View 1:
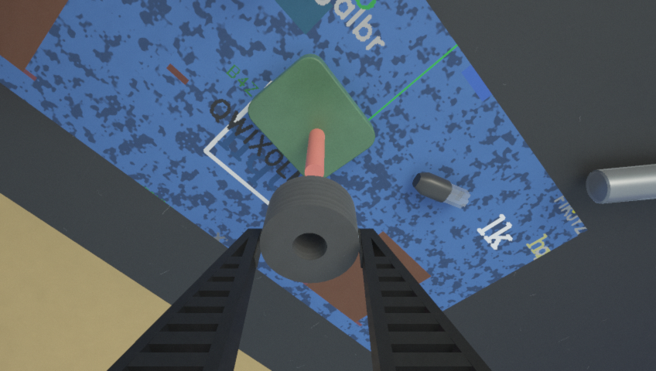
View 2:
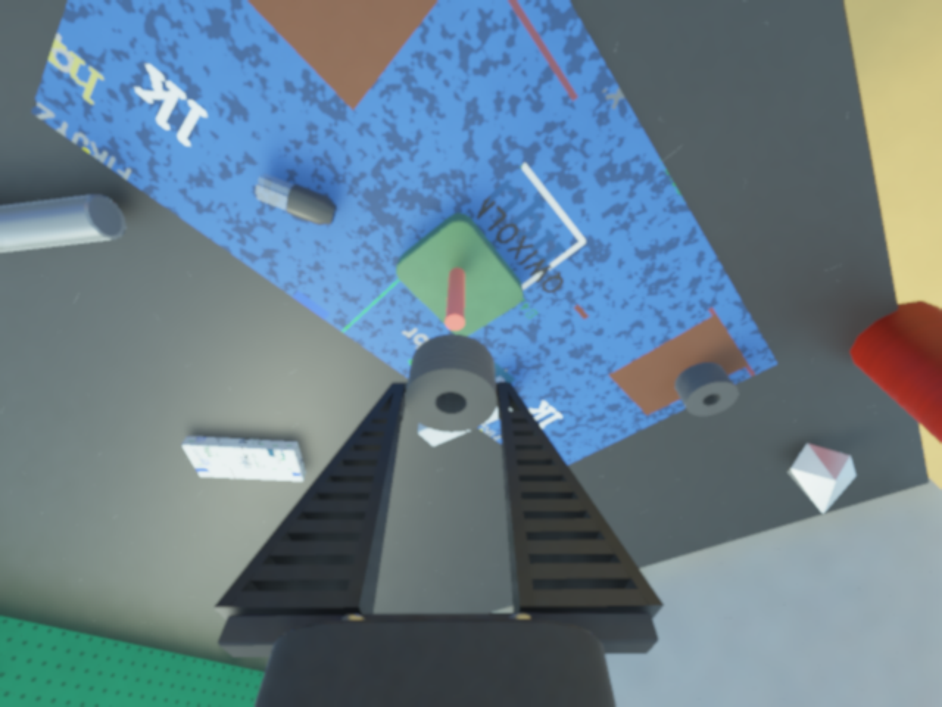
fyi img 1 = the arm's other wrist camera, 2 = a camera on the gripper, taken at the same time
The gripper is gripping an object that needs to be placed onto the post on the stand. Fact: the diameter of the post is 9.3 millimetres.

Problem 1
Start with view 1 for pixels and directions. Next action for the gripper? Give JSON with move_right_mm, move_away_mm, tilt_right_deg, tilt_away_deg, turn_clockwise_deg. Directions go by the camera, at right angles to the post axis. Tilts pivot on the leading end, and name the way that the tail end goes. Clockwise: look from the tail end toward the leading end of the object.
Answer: {"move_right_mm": -0.1, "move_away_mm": -0.9, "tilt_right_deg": 0, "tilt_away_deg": 0, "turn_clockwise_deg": 0}
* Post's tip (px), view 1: x=314, y=172
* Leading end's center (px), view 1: x=311, y=213
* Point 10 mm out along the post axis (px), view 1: x=313, y=183
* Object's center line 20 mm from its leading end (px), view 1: x=309, y=245
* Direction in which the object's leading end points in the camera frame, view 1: [-0.01, -0.50, 0.87]
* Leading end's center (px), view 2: x=452, y=366
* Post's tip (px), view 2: x=454, y=322
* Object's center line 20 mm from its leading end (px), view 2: x=450, y=402
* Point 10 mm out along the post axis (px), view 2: x=454, y=335
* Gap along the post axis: 33.0 mm
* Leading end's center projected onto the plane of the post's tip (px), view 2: x=454, y=320
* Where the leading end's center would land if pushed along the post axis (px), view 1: x=314, y=174
